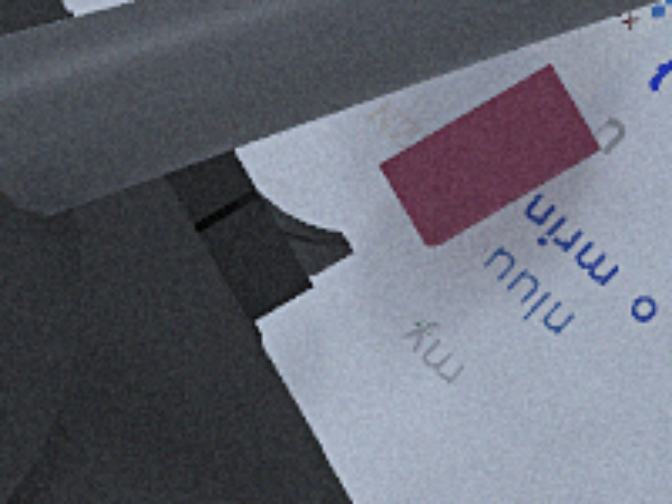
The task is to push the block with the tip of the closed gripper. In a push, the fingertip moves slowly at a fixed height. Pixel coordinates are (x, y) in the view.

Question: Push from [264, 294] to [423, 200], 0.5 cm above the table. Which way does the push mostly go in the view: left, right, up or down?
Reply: right

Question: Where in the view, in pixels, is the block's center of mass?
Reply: [493, 157]

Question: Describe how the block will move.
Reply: It slides along with almost no turn.
